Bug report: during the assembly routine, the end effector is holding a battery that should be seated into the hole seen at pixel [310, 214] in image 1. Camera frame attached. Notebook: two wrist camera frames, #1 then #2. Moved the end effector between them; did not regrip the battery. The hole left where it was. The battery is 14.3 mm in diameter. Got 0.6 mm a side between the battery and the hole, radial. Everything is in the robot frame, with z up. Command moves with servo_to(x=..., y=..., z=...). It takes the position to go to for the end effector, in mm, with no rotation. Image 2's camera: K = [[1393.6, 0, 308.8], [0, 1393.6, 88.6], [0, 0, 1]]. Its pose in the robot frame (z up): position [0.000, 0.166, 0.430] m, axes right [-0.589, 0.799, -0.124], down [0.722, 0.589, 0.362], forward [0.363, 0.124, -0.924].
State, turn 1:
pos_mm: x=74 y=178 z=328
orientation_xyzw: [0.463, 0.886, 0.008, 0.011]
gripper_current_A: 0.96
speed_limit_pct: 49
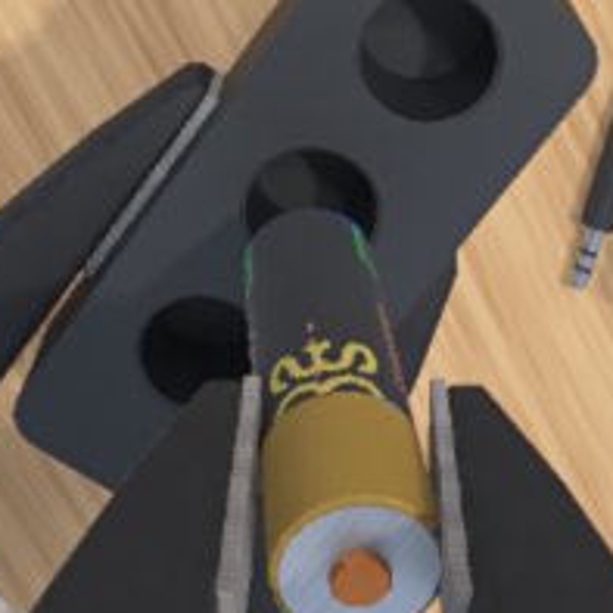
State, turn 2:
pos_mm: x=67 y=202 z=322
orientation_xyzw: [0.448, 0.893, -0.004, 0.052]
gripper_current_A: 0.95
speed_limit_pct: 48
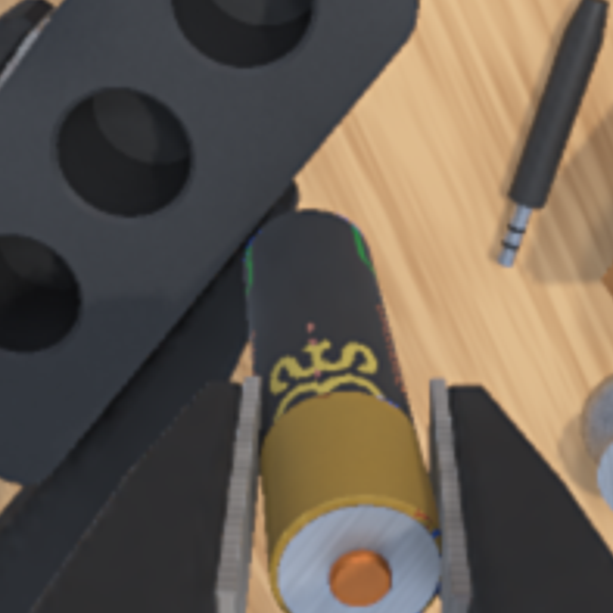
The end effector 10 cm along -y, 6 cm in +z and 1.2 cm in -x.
servo_to(x=55, y=102, z=382)

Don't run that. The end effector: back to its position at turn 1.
servo_to(x=74, y=178, z=328)
